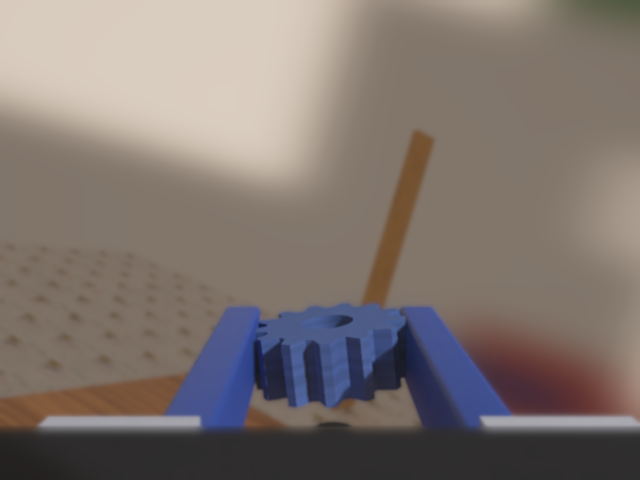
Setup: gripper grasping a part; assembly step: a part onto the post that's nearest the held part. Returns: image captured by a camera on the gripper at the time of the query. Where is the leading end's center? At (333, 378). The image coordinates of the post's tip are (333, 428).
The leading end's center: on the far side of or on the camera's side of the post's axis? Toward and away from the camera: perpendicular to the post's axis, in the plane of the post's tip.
far side

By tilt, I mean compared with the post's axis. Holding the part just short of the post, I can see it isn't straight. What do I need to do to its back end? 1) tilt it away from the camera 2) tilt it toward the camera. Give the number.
1
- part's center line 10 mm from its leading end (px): (328, 331)
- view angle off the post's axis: 70°
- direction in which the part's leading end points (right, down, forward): [0.10, 0.99, 0.13]
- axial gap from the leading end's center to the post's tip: 9.5 mm
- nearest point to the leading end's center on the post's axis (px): (333, 382)
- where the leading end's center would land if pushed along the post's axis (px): (333, 423)
